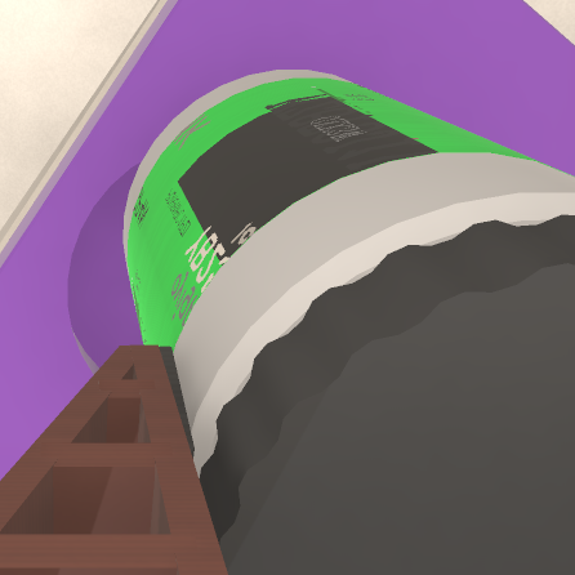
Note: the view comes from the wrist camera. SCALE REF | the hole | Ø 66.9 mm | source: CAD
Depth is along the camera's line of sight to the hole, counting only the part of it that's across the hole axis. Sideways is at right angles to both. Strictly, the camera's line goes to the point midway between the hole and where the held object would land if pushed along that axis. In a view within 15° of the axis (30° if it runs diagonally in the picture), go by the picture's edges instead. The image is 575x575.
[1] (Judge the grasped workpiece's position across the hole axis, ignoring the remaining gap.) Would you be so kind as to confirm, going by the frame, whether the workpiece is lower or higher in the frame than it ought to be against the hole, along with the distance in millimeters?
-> Higher, 17.8 mm
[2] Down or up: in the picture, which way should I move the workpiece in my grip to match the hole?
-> down
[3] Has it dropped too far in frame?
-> No
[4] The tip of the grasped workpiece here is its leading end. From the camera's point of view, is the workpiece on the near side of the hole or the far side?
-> The far side.
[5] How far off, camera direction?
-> 3.7 mm too far from the camera.
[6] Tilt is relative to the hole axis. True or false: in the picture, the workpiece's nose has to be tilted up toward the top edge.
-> False
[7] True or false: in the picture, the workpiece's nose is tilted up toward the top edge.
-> True
